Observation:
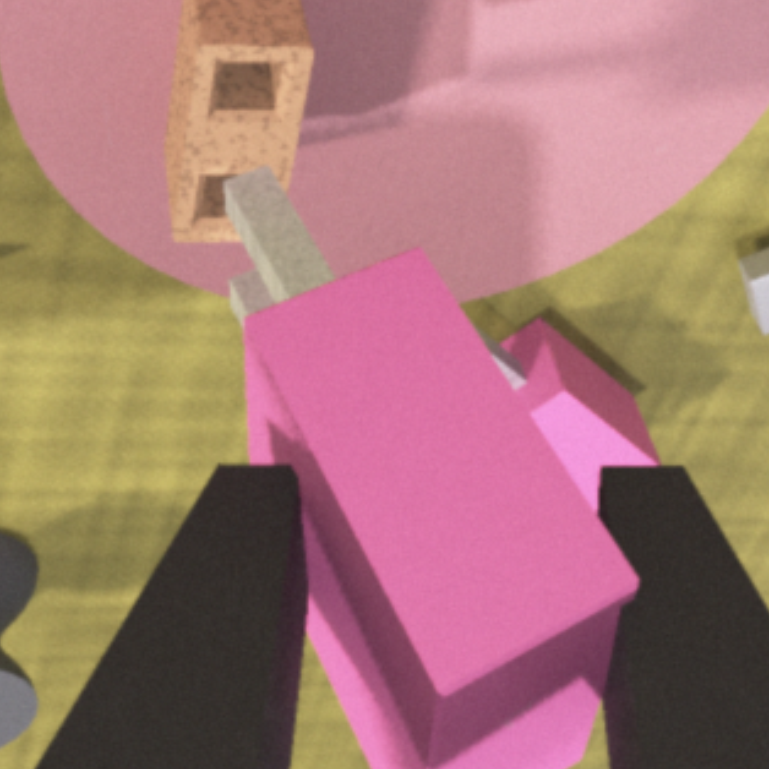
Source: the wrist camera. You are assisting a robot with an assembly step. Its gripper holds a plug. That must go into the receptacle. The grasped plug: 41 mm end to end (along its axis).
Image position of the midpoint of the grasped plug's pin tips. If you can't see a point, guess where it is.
(248, 237)
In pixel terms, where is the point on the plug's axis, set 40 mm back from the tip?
(511, 712)
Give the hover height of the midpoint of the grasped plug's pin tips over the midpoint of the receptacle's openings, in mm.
9 mm
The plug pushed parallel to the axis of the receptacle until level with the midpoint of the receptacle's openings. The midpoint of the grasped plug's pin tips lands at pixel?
(236, 160)
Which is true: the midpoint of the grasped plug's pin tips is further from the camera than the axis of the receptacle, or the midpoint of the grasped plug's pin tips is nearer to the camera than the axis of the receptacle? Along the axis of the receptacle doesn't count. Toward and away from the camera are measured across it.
further
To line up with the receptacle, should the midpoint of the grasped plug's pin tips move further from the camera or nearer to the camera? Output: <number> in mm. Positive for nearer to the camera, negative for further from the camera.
+1
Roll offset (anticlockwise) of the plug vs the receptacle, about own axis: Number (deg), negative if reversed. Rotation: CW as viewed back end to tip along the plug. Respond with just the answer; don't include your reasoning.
+10
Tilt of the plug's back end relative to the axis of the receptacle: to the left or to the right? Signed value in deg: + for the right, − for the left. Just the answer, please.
+16
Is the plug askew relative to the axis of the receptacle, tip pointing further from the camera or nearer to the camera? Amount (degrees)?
nearer, 8°
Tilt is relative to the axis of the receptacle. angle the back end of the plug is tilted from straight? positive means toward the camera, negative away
-8°
